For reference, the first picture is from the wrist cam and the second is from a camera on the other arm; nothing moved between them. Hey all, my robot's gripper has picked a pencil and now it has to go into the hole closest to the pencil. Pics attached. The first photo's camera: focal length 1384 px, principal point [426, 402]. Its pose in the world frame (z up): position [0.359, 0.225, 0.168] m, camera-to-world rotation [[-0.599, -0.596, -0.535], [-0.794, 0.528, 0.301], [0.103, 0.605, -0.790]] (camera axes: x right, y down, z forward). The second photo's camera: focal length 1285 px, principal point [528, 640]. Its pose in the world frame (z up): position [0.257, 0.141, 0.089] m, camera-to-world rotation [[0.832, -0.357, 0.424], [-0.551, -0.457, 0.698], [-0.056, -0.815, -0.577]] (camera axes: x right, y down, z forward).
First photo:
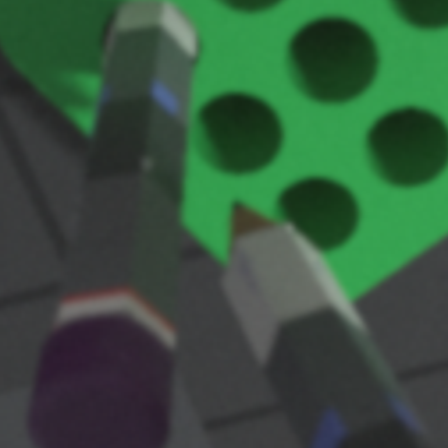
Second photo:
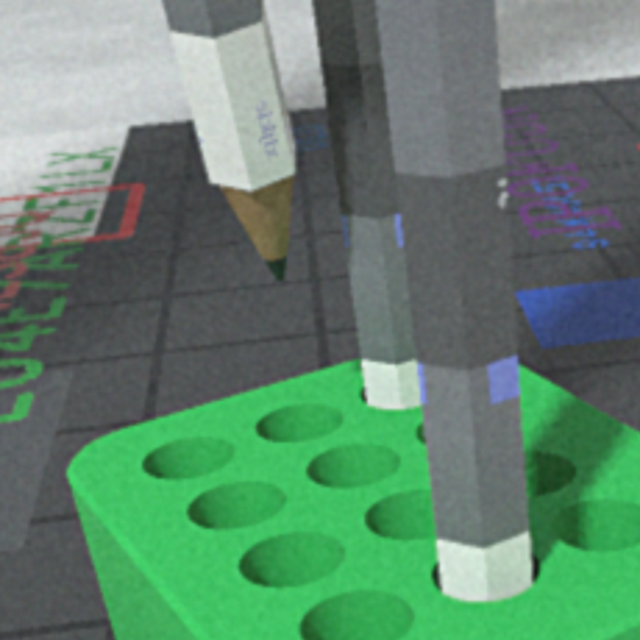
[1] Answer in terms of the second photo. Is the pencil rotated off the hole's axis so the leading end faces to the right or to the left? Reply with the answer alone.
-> Right
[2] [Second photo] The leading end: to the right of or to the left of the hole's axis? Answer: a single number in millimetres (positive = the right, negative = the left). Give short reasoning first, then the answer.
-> Leading end at [280, 278], hole at [299, 422]
Gap along the axis ≈ 17.2 mm
Pushed straight in, it lands at [305, 422]
Its miss has a component of 5.5 px to the right
Scale that way ≈ 8.67 px/mm
Offset = 5.5 / 8.67 = 0.6 mm
Answer: 0.6
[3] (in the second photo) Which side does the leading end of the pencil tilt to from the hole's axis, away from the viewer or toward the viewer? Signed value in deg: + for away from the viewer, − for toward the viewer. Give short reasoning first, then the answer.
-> If it were straight, the pencil would be seen about 71° from end-on
It's seen about 57° from end-on
Its back end leans 71 - 57 = 14° toward the viewer, so its leading end points away from the viewer
Answer: 14
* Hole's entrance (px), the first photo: [237, 134]
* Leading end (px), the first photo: [235, 204]
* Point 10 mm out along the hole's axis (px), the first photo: [237, 176]
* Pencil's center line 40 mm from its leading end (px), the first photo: [357, 428]
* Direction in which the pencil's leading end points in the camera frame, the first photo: [-0.35, -0.56, 0.75]
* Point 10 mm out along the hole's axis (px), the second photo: [285, 341]
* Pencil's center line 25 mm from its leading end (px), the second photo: [226, 50]
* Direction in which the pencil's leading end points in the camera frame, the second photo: [0.06, 0.64, 0.76]
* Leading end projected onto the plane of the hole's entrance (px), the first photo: [236, 129]
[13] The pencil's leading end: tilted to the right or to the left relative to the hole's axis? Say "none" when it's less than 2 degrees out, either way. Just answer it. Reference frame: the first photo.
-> Left
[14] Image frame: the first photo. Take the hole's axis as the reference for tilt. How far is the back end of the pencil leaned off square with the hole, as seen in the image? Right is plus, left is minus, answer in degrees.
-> 14°
